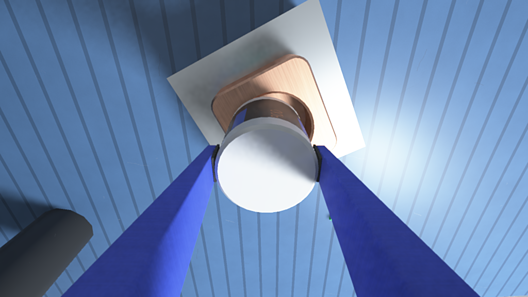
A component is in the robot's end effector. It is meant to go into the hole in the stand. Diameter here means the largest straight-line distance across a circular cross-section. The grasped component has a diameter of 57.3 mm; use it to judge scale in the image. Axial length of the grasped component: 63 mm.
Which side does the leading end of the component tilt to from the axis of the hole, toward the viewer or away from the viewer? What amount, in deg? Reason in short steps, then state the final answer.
Leading end at [265, 131]
50 mm back along its center line: [266, 162]
If it were straight, that would be at [269, 161]
The difference has a component of 0.9 px away from the viewer
At about 1.47 px/mm, that's 0.9 / 1.47 = 0.6 mm
Its rear end leans asin(0.6 / 50) = 1° that way, so its leading end points toward the viewer
Final answer: toward, 1°

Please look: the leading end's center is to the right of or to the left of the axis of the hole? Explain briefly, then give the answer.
Leading end at [265, 131], hole at [275, 131]
Gap along the axis ≈ 4.3 mm
Pushed straight in, it lands at [265, 129]
Its miss has a component of 9.4 px to the left
Scale that way ≈ 1.22 px/mm
Offset = 9.4 / 1.22 = 7.7 mm
Final answer: left
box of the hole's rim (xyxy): [238, 93, 312, 163]
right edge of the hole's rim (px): [311, 124]
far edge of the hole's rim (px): [280, 162]
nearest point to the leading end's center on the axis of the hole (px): [275, 132]
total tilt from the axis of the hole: 2°
